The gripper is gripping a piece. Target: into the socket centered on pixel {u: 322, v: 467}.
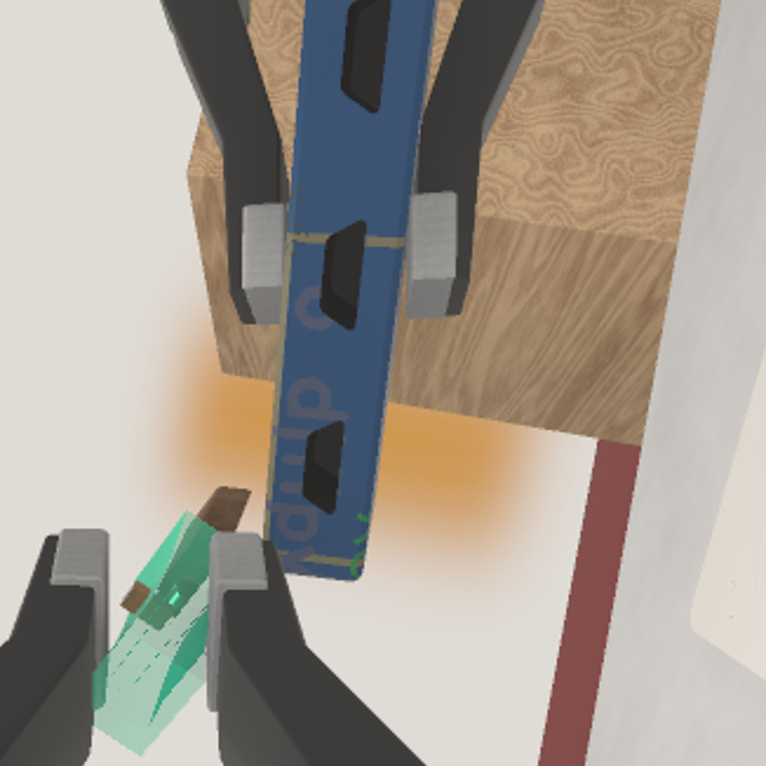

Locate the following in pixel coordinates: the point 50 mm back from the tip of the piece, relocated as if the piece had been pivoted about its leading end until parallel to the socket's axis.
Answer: (153,631)
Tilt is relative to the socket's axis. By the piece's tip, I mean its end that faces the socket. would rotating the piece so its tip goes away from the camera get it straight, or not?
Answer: yes
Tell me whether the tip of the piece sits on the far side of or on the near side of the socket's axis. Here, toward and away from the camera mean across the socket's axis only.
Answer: Far side
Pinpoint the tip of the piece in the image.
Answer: (215,514)
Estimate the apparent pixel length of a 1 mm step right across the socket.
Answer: 5.3
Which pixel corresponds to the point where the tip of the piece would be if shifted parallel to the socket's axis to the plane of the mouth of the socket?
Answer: (220,504)
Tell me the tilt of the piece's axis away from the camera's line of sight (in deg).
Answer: 29°
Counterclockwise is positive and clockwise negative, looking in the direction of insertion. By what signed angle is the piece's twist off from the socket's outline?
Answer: -31°
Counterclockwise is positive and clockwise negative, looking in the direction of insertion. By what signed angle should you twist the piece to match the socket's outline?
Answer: +31°
